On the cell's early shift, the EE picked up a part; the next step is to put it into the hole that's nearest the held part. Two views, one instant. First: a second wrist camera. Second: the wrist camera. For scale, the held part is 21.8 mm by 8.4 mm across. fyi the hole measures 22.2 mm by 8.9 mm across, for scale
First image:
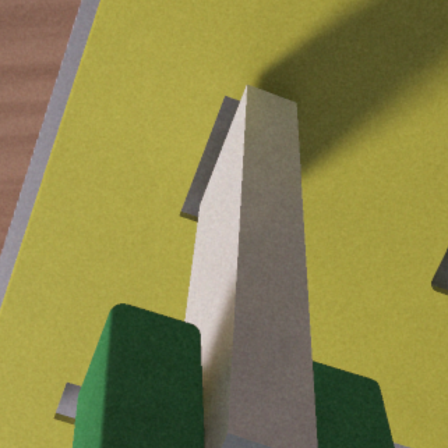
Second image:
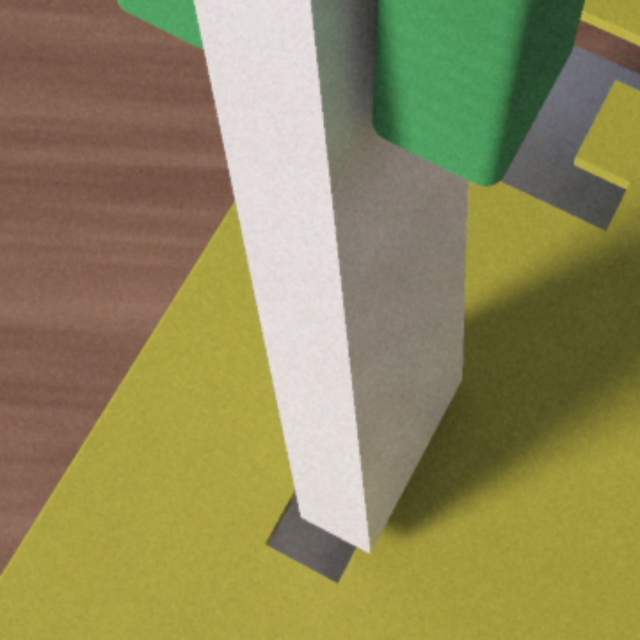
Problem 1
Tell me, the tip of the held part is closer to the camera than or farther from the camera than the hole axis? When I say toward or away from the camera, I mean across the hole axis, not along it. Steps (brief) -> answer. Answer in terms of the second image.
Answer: The second image: tip at [383, 446], hole at [350, 471]
The first image: tip at [247, 154], hole at [227, 165]
Let g be the gap along the axis, d the offset away from the second image's camera, and s the offset to the right in the second image
s ≈ 3.6 mm
In the second image it looks 2.5 mm out along the axis: 0.28 g + 0.96 d - 0.03 s = 2.5
In the first image it looks -1.6 mm out along the axis: 0.37 g - 0.93 d - 0.1 s = -1.6
Solving: g = 2.0 mm, d = 2.1 mm
Answer: Farther
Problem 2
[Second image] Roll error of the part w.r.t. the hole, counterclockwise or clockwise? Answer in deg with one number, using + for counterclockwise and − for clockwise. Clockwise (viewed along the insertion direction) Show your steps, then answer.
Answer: Across its tip, its midline runs from [349, 429] to [417, 463]
Matched to the hole, that would run from [349, 429] to [417, 463]
So it's rolled about 0°
Answer: 0
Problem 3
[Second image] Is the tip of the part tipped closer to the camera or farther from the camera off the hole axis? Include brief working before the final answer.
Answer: If it were straight, the part would be seen about 17° from end-on
It's seen about 20° from end-on
Its rear end leans 20 - 17 = 3° farther from the camera, so its tip points closer to the camera
Answer: Closer
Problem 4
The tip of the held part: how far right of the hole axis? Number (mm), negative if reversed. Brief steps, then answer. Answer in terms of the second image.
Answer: Tip at [383, 446], hole at [350, 471]
Gap along the axis ≈ 1.9 mm
Pushed straight in, it lands at [383, 451]
Its miss has a component of 32.7 px right
Scale that way ≈ 9.09 px/mm
Offset = 32.7 / 9.09 = 3.6 mm
Answer: 3.6
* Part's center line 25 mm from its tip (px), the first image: [244, 209]
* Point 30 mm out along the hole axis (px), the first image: [229, 242]
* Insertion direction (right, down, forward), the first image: [-0.02, -0.49, 0.87]
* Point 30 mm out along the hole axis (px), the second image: [348, 381]
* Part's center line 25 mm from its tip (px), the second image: [376, 357]
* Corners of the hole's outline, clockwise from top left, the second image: [362, 366], [432, 402], [337, 583], [264, 544]
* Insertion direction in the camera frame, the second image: [-0.02, 0.52, 0.85]
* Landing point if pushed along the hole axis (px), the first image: [247, 150]
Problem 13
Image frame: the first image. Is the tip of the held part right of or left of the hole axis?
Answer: Right
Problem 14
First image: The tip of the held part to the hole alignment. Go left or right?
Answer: Left
